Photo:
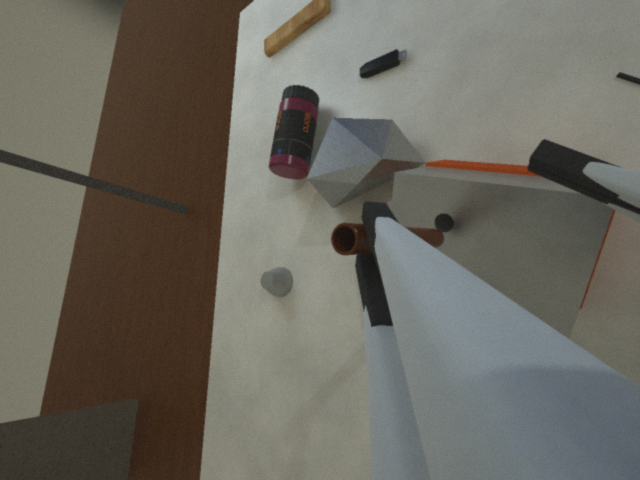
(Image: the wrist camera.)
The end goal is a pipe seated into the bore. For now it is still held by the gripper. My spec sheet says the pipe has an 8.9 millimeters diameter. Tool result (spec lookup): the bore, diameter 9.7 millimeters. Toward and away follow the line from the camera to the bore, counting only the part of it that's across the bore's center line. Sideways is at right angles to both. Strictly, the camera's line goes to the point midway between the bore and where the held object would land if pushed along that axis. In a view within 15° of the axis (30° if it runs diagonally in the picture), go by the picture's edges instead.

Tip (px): [434, 238]
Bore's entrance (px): [443, 222]
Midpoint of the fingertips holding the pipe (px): [370, 236]
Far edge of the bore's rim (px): [435, 227]
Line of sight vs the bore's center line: 24.8°
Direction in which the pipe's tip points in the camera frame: [0.61, -0.01, 0.80]
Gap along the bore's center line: 11.9 mm
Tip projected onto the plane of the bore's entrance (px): [444, 232]
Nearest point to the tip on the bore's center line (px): [433, 228]
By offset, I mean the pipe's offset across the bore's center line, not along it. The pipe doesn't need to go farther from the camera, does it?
No, it doesn't.
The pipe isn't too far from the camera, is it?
Yes, it is.
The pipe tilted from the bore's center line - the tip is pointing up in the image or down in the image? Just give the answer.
Down
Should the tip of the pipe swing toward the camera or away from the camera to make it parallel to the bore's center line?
Toward
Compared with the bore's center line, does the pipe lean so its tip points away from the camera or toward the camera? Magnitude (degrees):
Away, 12.4°
